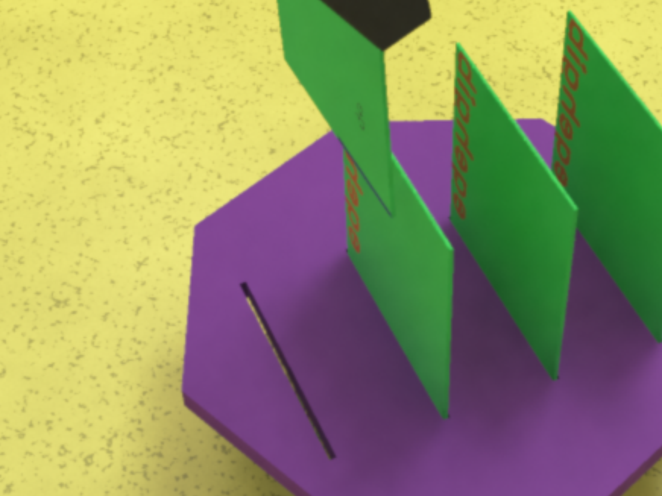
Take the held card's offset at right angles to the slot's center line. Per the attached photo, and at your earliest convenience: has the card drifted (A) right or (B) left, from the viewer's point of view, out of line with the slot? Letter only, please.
A
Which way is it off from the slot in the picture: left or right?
Right
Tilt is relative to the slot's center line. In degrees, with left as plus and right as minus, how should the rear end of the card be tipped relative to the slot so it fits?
-2°
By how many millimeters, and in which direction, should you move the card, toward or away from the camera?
4.0 mm toward the camera
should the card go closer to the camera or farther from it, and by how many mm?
closer to the camera, 4.0 mm
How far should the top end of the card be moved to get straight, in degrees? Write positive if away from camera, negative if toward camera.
-5°
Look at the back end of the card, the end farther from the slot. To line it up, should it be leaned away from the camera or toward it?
Toward it
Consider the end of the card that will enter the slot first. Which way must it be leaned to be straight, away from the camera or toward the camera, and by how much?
Away from the camera, 5°
